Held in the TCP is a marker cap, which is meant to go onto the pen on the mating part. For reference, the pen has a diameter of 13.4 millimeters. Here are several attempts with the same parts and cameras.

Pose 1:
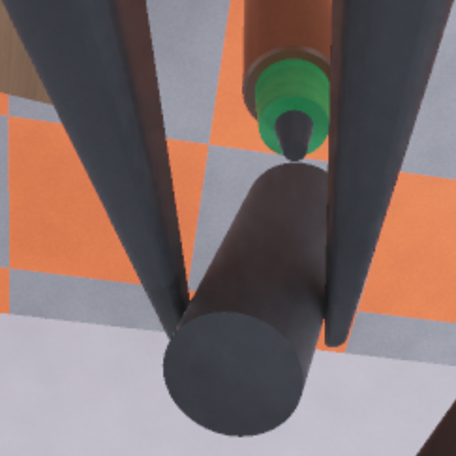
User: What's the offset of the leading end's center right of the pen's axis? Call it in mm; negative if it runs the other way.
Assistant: 0.2
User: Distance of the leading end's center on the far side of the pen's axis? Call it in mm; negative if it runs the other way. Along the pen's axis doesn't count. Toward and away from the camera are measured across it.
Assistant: 3.3
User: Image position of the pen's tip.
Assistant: (294, 151)
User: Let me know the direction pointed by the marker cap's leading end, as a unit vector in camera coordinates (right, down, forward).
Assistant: [0.15, -0.52, 0.84]

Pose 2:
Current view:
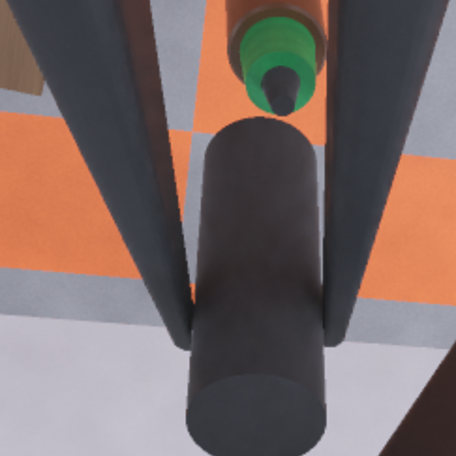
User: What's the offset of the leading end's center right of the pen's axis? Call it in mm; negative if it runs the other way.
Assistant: -4.3
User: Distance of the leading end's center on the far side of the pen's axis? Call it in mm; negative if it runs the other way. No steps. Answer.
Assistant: -1.1
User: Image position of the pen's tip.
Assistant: (282, 106)
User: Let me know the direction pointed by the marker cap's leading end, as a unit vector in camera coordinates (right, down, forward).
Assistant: [-0.01, -0.75, 0.66]

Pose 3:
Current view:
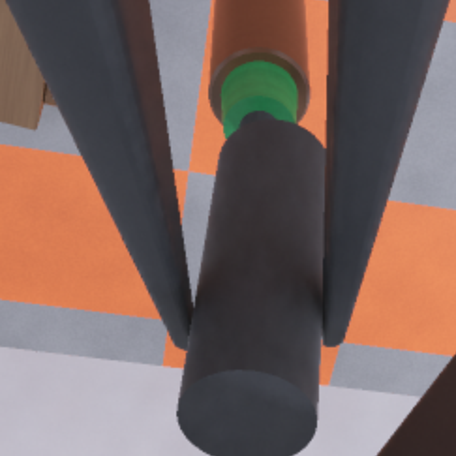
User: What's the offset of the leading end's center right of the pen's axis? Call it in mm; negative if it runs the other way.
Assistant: 2.4
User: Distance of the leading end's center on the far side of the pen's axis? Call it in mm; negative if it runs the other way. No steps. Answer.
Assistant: -3.4
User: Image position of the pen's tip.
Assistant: (259, 151)
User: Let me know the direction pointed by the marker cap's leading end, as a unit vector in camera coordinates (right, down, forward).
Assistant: [0.05, -0.74, 0.67]

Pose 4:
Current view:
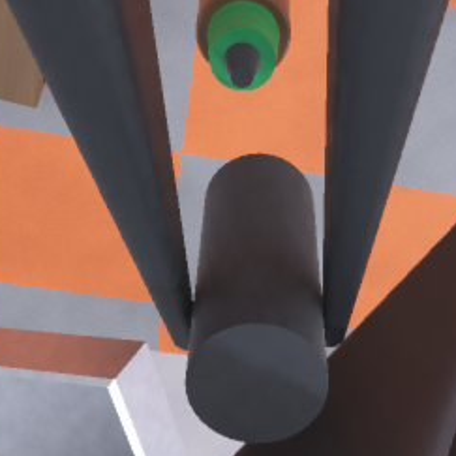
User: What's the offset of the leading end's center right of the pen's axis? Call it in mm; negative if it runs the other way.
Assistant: 3.3
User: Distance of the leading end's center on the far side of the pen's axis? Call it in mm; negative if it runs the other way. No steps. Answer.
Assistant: 7.3
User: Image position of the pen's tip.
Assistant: (241, 77)
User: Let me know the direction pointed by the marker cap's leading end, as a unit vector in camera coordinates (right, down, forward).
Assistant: [-0.03, -0.57, 0.82]

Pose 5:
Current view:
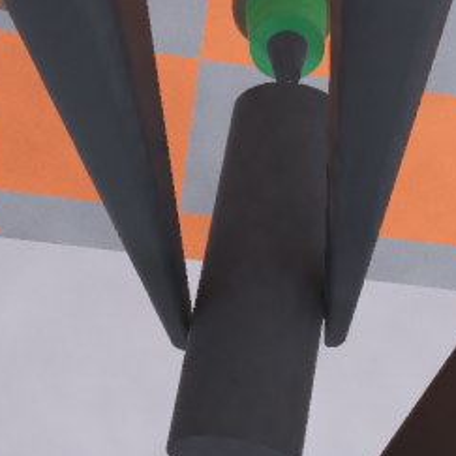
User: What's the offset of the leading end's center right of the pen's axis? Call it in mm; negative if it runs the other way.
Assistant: 0.5
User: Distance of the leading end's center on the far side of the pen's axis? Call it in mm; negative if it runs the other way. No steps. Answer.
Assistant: -3.2
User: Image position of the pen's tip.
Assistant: (287, 75)
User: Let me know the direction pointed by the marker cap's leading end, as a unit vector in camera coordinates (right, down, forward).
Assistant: [0.14, -0.92, 0.36]

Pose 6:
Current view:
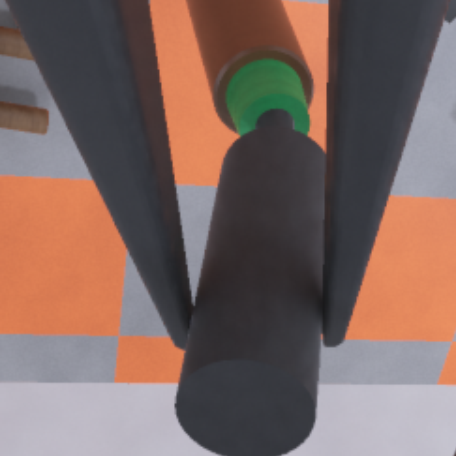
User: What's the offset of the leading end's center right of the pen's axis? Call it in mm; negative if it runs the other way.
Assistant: -2.1
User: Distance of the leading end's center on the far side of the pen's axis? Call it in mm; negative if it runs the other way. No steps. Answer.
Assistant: -1.5
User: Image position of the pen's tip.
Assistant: (282, 148)
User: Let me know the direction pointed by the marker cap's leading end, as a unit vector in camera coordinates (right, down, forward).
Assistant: [0.06, -0.70, 0.71]

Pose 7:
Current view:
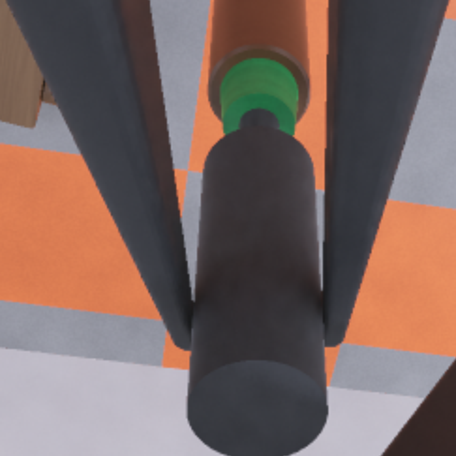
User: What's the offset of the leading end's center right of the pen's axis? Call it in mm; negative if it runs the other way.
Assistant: 0.0
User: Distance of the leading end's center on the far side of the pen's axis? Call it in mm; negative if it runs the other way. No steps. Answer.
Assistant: 0.0
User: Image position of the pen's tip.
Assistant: (258, 149)
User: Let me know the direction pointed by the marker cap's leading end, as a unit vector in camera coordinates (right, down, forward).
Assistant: [-0.02, -0.70, 0.71]

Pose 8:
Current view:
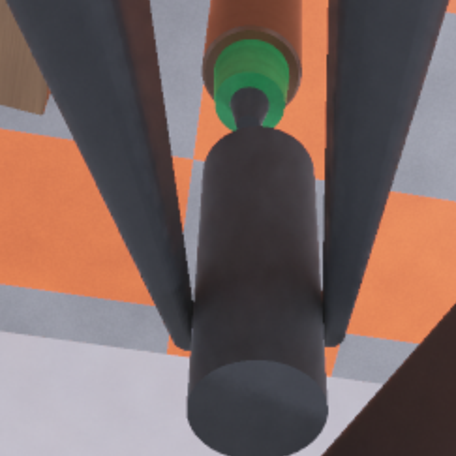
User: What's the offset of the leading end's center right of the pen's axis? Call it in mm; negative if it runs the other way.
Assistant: 2.1
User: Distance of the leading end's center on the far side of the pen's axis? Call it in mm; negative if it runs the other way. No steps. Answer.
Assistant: -0.8
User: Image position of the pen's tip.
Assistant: (248, 125)
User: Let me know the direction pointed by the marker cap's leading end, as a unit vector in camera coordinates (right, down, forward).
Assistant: [-0.02, -0.70, 0.71]
